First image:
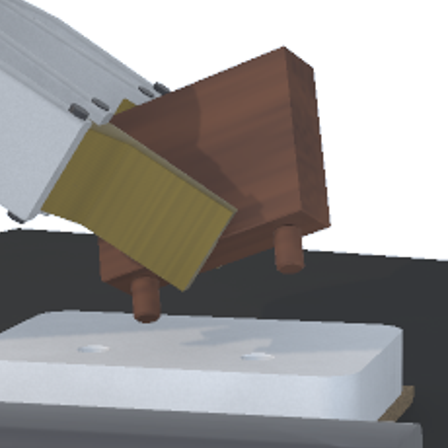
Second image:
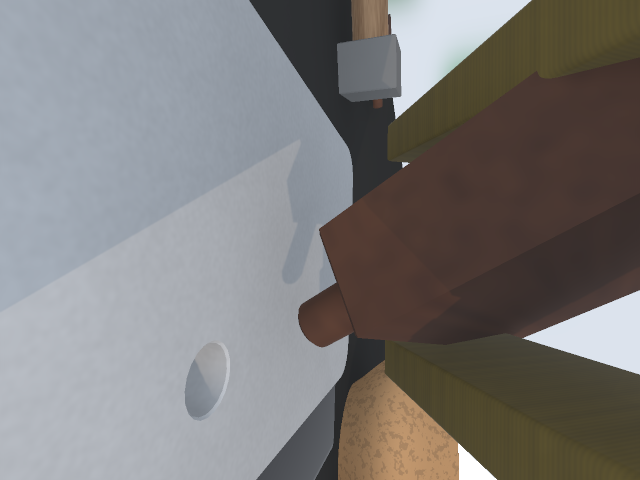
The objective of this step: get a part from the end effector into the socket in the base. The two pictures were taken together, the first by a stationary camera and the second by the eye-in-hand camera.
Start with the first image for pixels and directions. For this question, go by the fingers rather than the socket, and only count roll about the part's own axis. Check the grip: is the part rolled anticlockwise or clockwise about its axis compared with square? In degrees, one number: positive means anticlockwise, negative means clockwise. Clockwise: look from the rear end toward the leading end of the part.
-15
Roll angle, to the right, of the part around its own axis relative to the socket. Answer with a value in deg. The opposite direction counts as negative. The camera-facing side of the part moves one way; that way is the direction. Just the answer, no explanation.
-16
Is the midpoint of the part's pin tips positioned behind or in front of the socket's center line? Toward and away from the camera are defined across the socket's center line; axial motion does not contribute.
In front
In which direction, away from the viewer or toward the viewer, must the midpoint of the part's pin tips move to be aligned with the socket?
Away
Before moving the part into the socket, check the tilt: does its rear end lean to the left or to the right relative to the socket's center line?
Left
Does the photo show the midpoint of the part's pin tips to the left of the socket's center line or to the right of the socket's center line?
Right
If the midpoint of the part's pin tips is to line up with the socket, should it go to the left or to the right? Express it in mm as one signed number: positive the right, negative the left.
-10.2
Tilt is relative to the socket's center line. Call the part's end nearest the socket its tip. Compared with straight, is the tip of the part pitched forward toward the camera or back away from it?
The tip is pitched forward toward the camera.
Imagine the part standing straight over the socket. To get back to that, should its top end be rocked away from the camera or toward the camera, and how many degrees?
Toward the camera, 34 degrees.
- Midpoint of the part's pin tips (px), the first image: (217, 294)
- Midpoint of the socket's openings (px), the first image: (174, 353)
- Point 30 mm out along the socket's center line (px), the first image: (171, 224)
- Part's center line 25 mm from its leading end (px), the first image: (209, 197)
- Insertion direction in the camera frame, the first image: [0.00, 0.97, 0.24]
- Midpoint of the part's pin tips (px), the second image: (383, 333)
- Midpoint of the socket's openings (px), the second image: (285, 341)
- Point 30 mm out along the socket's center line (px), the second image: (493, 363)
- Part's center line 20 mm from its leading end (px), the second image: (491, 279)
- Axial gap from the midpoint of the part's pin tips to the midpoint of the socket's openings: 14.1 mm
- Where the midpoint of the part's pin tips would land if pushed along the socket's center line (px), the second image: (307, 326)
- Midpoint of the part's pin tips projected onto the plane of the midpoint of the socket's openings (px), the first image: (218, 354)
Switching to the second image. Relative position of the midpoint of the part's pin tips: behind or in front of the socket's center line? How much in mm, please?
10.2 mm behind
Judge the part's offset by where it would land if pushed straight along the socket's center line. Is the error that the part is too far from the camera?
Yes
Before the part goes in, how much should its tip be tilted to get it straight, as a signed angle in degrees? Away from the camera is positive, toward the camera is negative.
-21°
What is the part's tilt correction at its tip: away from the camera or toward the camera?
The tip needs 21° toward the camera.
